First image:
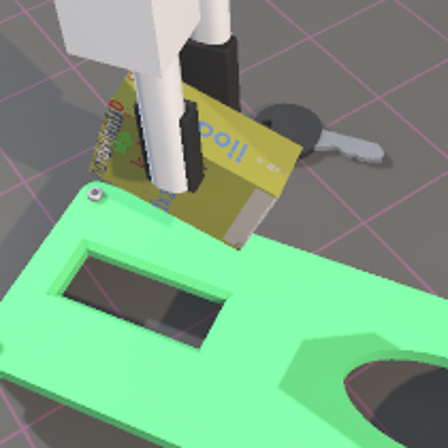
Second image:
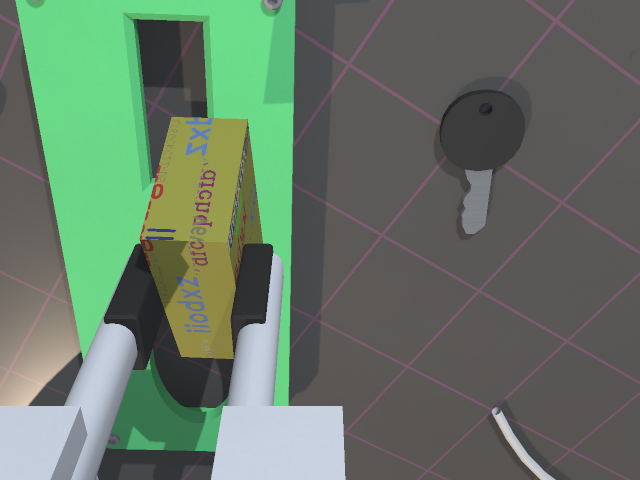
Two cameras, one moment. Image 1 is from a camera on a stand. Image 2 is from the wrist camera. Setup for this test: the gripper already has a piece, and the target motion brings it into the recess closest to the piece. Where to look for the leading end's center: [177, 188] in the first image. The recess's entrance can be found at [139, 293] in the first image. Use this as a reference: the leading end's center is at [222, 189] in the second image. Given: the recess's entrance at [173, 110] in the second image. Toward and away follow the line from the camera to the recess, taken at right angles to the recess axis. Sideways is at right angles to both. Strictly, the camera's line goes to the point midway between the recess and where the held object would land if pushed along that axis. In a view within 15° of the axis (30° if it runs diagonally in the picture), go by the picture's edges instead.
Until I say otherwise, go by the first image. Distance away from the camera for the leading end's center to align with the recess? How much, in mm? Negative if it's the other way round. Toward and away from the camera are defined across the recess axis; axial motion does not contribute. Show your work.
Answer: The first image: leading end at [177, 188], recess at [139, 293]
The second image: leading end at [222, 189], recess at [173, 110]
Let g be the gap along the axis, d the offset away from the first image's camera, and s the offset to the right in the first image
s ≈ 15.4 mm
In the first image it looks 25.1 mm out along the axis: 0.55 g + 0.83 d - 0.04 s = 25.1
In the second image it looks 11.1 mm out along the axis: 0.4 g - 0.82 d + 0.4 s = 11.1
Solving: g = 32.2 mm, d = 9.7 mm
Answer: -9.7
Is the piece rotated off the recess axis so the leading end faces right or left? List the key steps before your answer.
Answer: Leading end at [177, 188]
30 mm back along its center line: [205, 131]
If it were straight, that would be at [166, 110]
The difference has a component of 33.8 px right
At about 4.16 px/mm, that's 33.8 / 4.16 = 8.1 mm
Its rear end leans asin(8.1 / 30) = 16° that way, so its leading end points left
Answer: Left
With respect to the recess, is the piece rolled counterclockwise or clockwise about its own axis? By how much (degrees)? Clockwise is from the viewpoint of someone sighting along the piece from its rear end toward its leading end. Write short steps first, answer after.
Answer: Across its leading end, its midline runs from [102, 148] to [251, 228]
Matched to the recess, that would run from [104, 146] to [250, 230]
So it's rolled about 2° counterclockwise
Answer: 2 degrees counterclockwise
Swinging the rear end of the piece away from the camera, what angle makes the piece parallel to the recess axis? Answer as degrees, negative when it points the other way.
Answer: 15
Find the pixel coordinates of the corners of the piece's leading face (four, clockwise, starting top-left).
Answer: [116, 127], [262, 205], [239, 251], [88, 170]
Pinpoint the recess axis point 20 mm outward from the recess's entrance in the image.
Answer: [130, 253]
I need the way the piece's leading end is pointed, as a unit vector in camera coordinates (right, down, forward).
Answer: [-0.27, 0.43, 0.86]
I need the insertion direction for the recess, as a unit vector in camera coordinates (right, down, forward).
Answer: [0.04, 0.61, 0.79]
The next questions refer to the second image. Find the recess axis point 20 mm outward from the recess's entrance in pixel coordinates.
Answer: [158, 139]
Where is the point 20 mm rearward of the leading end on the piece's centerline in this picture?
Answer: [210, 258]
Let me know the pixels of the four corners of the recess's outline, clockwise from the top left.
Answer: [131, 21], [201, 23], [210, 188], [148, 186]
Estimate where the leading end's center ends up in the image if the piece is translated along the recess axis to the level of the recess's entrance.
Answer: [236, 135]
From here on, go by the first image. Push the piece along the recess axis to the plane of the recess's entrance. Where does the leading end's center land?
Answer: [186, 256]
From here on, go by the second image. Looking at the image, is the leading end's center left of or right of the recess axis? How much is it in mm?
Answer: 18.2 mm right
